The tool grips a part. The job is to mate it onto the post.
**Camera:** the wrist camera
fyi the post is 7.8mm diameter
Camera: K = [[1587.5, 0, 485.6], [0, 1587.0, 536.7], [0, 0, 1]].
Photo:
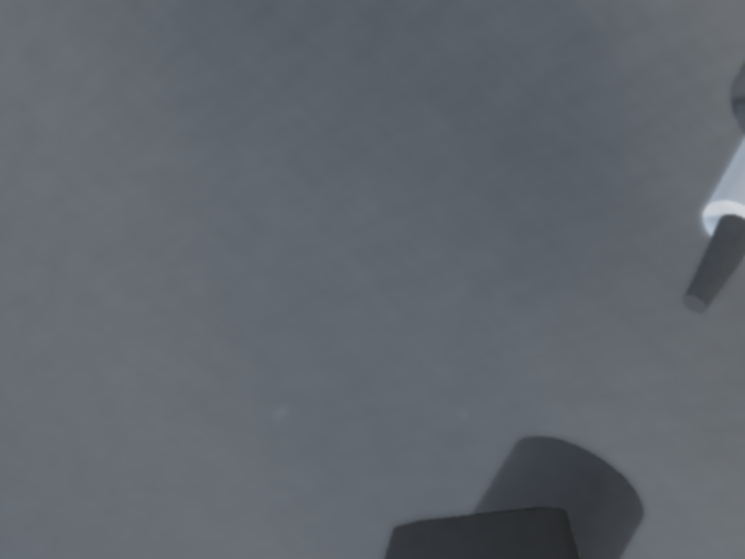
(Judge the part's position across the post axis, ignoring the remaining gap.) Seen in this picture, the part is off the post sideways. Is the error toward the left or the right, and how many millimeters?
Toward the left, 0.8 mm
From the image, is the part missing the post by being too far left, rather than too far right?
Yes
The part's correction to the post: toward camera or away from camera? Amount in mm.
Toward camera, 4.0 mm.
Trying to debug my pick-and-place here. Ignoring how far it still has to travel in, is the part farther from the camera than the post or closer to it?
Farther
